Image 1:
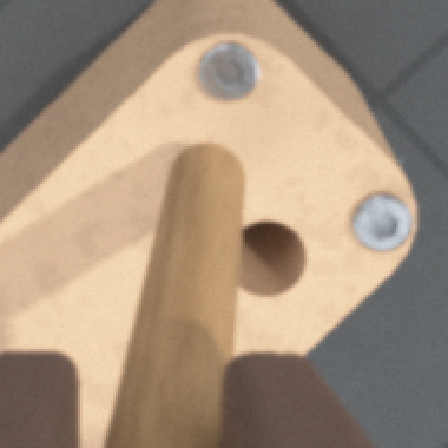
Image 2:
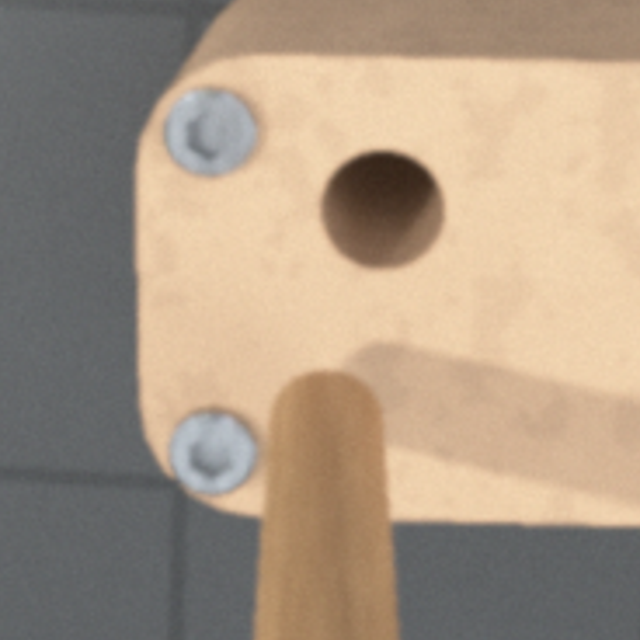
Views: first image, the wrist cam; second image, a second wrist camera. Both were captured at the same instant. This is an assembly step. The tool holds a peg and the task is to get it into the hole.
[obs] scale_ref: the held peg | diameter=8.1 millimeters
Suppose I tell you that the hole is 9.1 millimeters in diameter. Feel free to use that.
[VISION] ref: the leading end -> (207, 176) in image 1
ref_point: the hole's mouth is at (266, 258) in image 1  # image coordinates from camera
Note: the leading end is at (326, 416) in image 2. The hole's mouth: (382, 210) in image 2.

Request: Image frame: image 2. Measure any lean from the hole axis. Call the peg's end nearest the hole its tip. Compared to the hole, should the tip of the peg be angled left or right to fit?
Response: Right.

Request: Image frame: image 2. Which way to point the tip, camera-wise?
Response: Away from the camera.

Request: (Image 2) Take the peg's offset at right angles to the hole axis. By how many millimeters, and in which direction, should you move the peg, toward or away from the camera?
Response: 13.8 mm toward the camera

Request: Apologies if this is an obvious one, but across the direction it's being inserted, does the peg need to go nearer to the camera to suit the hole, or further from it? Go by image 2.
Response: nearer
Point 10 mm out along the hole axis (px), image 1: (274, 297)
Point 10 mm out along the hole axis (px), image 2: (378, 248)
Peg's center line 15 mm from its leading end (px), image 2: (326, 517)
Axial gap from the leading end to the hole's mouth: 0.67 cm
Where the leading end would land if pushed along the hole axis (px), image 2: (331, 384)
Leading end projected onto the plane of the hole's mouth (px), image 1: (205, 156)
